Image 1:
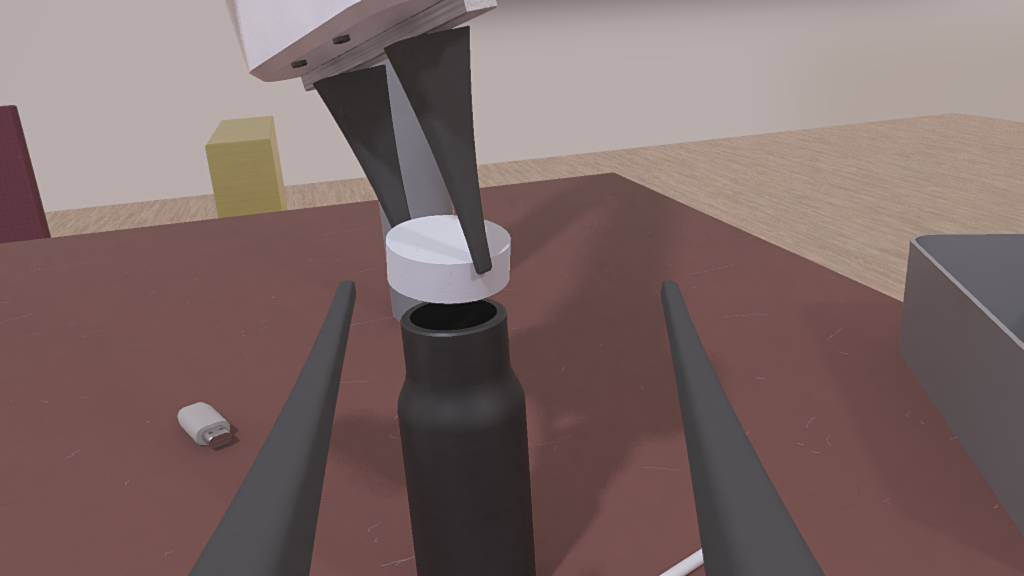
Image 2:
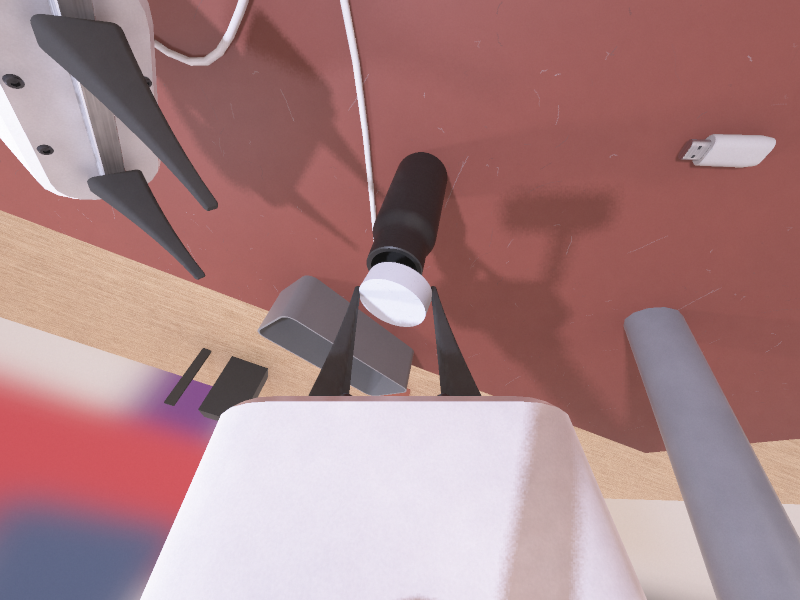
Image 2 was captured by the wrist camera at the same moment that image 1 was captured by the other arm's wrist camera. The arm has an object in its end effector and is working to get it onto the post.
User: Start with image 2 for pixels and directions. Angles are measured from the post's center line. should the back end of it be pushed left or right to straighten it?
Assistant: right
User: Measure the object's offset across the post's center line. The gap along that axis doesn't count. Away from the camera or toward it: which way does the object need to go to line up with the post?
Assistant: toward
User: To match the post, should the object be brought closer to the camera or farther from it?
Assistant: Closer
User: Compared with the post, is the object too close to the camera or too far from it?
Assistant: Too far
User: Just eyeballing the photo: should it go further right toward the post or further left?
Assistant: It should go further left.
